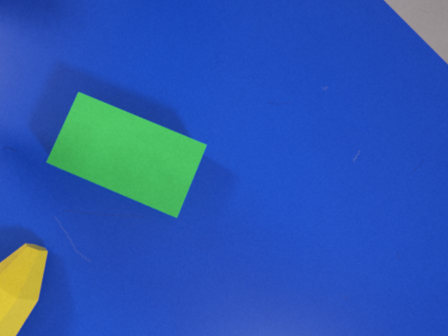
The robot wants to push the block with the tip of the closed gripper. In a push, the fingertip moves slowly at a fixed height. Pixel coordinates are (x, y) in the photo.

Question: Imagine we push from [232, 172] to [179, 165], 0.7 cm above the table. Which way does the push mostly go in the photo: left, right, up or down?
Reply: left

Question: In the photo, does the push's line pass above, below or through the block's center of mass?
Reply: Through it

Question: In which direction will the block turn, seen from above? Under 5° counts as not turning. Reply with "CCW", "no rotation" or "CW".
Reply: no rotation
